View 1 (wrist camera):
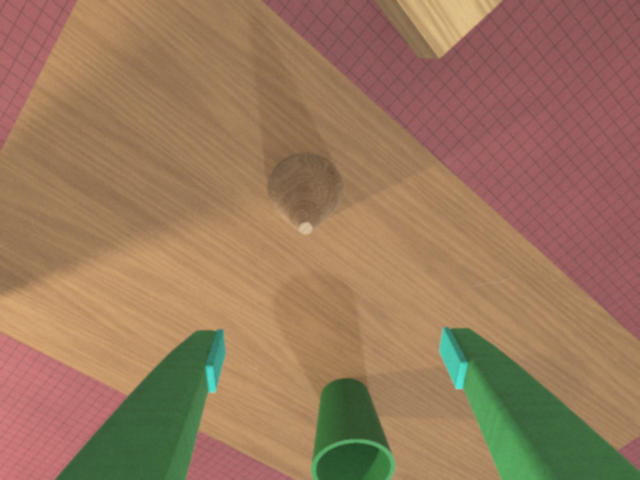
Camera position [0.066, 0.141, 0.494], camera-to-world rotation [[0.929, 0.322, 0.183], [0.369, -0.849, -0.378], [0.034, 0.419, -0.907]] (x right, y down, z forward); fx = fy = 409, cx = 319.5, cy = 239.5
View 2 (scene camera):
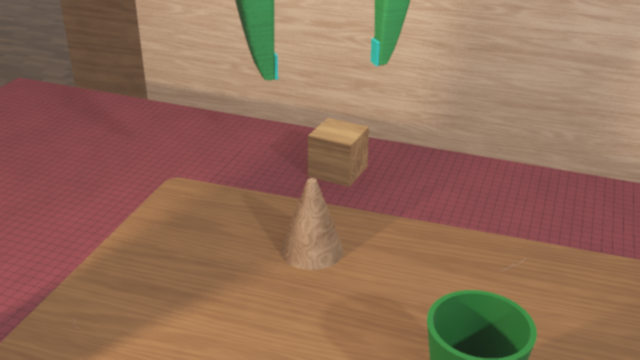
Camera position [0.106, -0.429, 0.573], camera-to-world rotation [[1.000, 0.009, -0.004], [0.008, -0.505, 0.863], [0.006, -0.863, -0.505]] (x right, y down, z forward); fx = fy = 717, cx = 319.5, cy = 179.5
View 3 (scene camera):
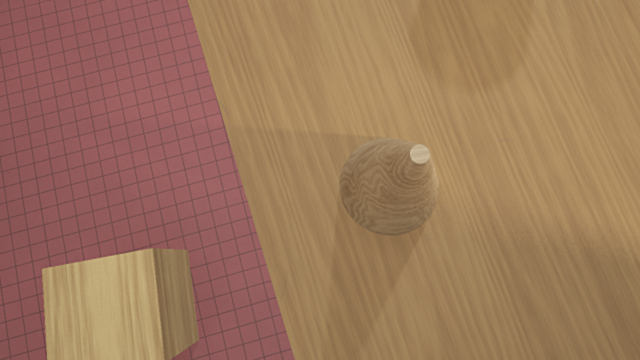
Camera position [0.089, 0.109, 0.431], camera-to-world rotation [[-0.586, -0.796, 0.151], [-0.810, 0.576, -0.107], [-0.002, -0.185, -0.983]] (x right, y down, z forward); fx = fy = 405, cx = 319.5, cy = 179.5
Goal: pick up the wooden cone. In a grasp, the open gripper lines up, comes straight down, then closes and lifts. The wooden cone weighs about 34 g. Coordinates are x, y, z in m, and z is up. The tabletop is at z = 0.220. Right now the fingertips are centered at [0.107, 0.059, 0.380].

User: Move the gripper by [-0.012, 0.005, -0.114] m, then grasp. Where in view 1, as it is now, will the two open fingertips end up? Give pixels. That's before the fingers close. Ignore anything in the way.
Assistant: [242, 204] and [369, 204]

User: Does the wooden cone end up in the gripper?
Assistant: Yes.

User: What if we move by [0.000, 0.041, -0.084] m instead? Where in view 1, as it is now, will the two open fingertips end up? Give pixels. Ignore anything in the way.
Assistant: [278, 167] and [429, 168]

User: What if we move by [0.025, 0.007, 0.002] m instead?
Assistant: [301, 349] and [514, 347]

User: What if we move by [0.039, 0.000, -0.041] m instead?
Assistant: [325, 306] and [488, 305]

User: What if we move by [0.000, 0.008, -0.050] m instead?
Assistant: [249, 256] and [415, 256]

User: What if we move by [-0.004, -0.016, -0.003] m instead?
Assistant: [202, 366] and [407, 364]

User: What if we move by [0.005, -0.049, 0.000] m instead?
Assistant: [202, 439] and [392, 436]

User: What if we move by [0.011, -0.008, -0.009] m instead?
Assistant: [252, 348] and [449, 346]

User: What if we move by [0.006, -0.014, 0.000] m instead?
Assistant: [230, 375] and [436, 373]
